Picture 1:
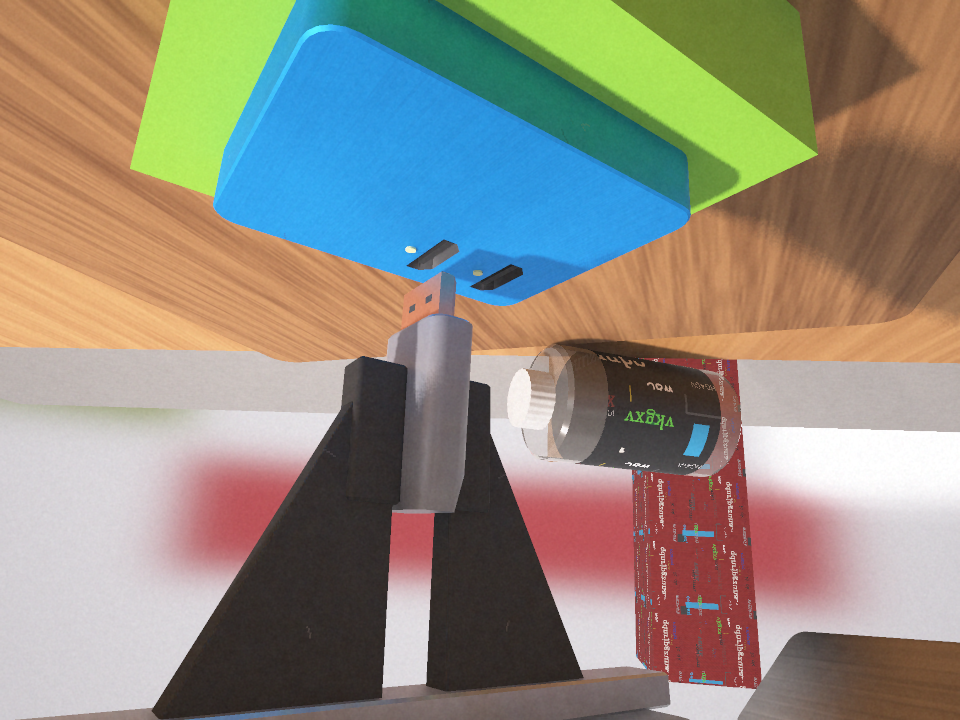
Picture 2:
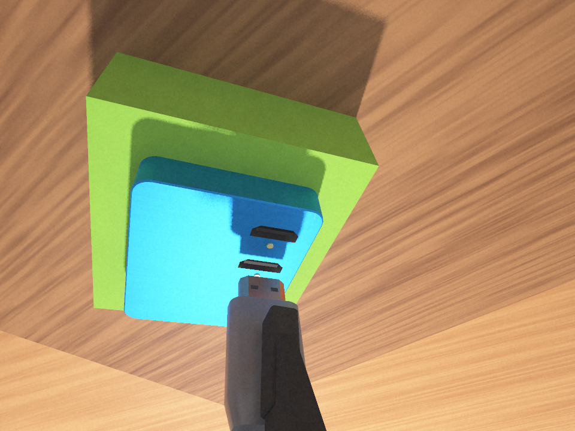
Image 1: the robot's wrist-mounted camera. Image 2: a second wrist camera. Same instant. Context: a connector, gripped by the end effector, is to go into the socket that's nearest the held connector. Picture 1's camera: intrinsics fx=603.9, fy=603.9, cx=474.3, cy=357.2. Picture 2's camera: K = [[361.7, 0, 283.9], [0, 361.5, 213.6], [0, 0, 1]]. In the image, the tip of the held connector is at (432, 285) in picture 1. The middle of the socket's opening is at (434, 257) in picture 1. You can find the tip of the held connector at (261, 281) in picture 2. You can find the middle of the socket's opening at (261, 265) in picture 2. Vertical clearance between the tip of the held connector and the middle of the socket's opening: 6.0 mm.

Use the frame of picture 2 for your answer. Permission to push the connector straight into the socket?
Yes. It's lined up and straight, so guide it straight in.
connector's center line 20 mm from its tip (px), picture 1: (424, 388)
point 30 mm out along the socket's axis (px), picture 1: (422, 410)
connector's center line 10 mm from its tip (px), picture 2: (263, 309)
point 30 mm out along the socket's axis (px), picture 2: (265, 355)
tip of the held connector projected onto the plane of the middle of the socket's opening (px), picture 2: (261, 265)
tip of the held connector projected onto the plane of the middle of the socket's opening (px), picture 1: (434, 257)
